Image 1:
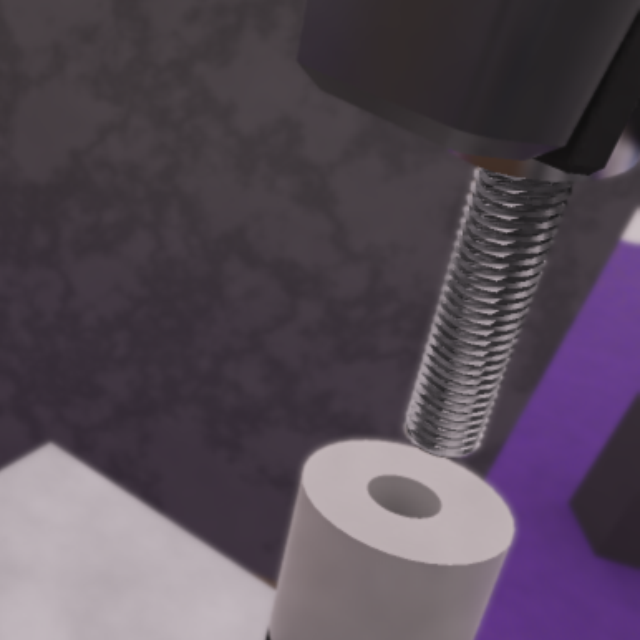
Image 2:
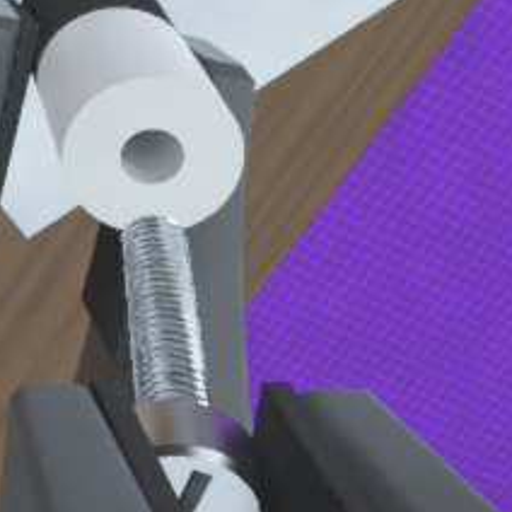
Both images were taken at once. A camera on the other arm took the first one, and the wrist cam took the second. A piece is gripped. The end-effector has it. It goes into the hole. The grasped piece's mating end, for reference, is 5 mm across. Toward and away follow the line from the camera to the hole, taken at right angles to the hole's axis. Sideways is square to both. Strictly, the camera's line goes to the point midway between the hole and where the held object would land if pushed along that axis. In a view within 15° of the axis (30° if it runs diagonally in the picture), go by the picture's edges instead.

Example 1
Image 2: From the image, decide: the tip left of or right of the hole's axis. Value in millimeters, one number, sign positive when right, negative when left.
-2.5

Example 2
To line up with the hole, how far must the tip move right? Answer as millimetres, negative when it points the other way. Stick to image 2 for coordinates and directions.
2.5

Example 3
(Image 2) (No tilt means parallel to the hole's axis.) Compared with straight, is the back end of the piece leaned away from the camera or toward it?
Away from the camera

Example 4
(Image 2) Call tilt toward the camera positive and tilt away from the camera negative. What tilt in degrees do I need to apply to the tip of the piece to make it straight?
-4.4°

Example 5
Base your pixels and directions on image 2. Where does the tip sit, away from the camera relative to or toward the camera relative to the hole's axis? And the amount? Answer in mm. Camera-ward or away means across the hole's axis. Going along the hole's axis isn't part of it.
away, 2.2 mm

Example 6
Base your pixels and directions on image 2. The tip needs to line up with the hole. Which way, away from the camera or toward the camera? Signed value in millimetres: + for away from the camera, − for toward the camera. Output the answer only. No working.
-2.2

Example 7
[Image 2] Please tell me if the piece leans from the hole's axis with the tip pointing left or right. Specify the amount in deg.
right, 10.2°

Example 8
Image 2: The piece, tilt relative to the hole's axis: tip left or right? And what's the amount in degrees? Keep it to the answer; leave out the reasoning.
right, 10.2°

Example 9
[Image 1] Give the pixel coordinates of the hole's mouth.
(403, 495)

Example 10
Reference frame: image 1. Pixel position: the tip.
(440, 435)

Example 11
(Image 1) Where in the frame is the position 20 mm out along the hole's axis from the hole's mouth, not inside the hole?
(474, 261)

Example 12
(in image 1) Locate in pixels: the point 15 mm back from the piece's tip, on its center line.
(498, 255)

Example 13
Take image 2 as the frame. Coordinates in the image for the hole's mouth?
(152, 156)

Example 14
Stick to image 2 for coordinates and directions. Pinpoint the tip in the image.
(153, 235)

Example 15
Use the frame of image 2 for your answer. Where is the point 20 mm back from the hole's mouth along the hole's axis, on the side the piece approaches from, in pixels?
(214, 287)

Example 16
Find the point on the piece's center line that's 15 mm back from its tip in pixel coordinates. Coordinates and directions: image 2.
(169, 370)

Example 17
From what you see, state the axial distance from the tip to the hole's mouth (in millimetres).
8.1 mm

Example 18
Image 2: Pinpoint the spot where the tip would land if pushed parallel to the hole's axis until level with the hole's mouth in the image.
(133, 187)

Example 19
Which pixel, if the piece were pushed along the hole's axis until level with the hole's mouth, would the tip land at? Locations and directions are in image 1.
(412, 523)

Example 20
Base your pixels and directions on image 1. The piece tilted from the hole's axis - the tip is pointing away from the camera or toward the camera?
away
